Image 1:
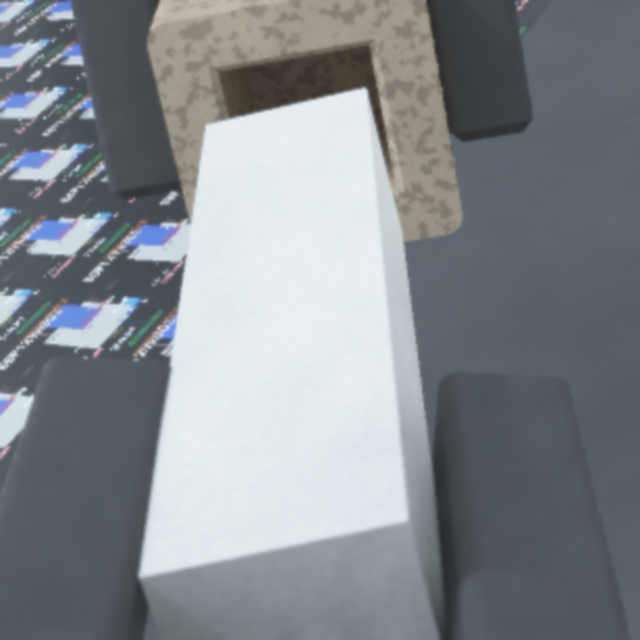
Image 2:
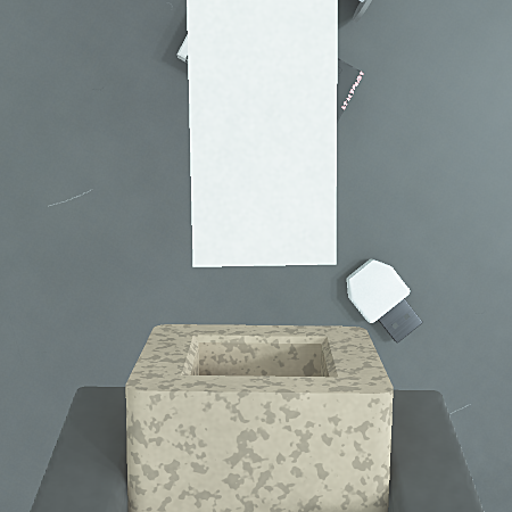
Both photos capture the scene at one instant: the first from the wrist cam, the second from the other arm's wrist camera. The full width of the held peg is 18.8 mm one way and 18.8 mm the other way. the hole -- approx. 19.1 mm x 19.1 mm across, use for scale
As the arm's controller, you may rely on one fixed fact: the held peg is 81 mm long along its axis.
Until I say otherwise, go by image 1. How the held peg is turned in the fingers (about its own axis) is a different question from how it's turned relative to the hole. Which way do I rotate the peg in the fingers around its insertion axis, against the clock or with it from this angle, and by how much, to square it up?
With the clock, 16°

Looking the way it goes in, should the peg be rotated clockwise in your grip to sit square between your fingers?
Yes

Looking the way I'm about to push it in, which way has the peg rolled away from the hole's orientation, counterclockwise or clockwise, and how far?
Counterclockwise, 3°.
